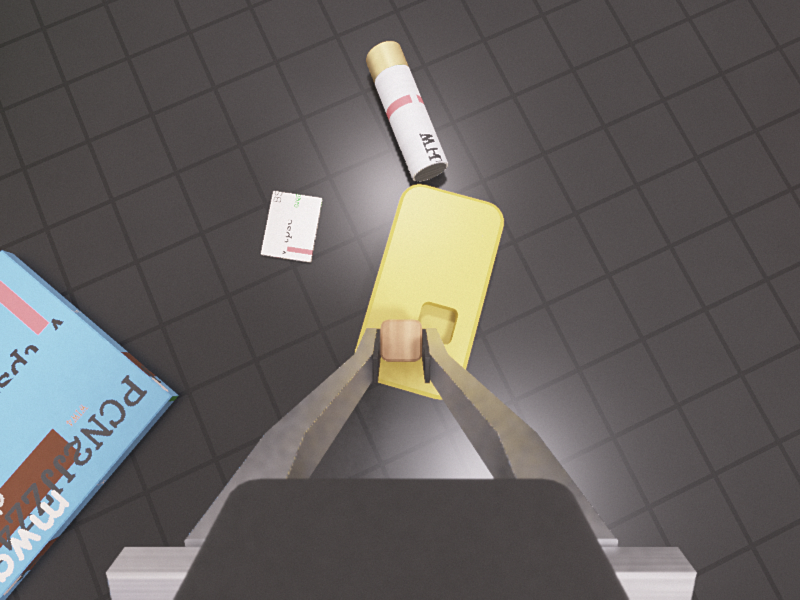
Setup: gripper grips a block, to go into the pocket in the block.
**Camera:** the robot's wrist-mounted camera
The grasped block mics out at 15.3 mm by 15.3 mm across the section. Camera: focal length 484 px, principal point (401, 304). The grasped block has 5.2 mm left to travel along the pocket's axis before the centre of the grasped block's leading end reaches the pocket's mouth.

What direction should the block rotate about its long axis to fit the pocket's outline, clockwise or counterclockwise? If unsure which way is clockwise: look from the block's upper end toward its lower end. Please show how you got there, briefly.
Across its lower end, its midline runs from (384, 343) to (418, 343)
Matched to the pocket, that would run from (385, 338) to (417, 347)
So it's rolled about 16° counterclockwise
Answer: Clockwise

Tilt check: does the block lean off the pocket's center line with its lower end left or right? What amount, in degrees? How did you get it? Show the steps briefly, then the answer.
Lower end at (401, 343)
20 mm back along its center line: (401, 340)
If it were straight, that would be at (401, 340)
The difference has a component of 0.0 px left
At about 2.71 px/mm, that's 0.0 / 2.71 = 0.0 mm
Its upper end leans asin(0.0 / 20) = 0° that way
Answer: 0°

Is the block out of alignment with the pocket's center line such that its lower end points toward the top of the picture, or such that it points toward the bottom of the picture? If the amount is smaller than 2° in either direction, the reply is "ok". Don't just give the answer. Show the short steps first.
Lower end at (401, 343)
20 mm back along its center line: (401, 340)
If it were straight, that would be at (401, 340)
The difference has a component of 0.0 px toward the top of the picture
At about 2.71 px/mm, that's 0.0 / 2.71 = 0.0 mm
Its upper end leans asin(0.0 / 20) = 0° that way
Answer: ok

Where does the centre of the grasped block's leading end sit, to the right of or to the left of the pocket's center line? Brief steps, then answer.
Lower end at (401, 343), pocket at (436, 323)
Gap along the axis ≈ 5.2 mm
Pushed straight in, it lands at (401, 343)
Its miss has a component of 35.5 px left
Scale that way ≈ 2.37 px/mm
Offset = 35.5 / 2.37 = 15.0 mm
Answer: Left

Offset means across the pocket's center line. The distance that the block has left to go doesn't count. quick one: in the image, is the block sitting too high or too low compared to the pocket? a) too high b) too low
b

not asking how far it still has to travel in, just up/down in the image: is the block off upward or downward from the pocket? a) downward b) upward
a
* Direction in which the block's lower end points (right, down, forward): [0.00, 0.13, 0.99]
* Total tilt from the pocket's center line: 0°
